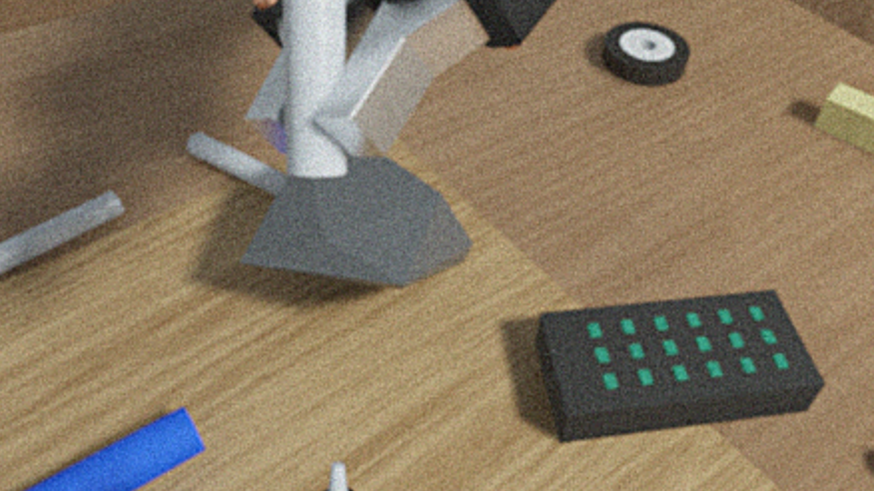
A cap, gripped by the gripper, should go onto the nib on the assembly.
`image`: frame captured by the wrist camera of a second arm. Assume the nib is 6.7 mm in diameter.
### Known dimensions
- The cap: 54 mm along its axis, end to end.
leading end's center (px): [316, 174]
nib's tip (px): [337, 464]
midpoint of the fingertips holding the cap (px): [312, 137]
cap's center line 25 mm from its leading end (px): [314, 24]
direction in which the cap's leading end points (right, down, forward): [-0.01, 0.99, 0.12]
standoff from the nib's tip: 50.3 mm
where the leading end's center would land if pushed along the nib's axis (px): [315, 463]
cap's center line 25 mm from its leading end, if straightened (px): [317, 25]
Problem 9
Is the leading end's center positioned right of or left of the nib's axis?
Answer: left
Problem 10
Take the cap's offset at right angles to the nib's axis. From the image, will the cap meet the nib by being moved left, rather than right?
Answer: No
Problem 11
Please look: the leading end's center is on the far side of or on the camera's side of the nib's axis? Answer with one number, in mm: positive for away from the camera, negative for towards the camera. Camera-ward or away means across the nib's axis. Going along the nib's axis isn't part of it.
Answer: +0.9
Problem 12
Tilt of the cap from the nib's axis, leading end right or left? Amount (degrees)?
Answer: right, 1°
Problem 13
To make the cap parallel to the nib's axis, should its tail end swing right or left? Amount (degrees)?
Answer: right, 1°
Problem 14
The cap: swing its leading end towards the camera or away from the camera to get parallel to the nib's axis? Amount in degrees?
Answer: towards, 4°
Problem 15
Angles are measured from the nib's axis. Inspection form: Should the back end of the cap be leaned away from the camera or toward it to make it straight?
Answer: The back end should be leaned 4° away from the camera.
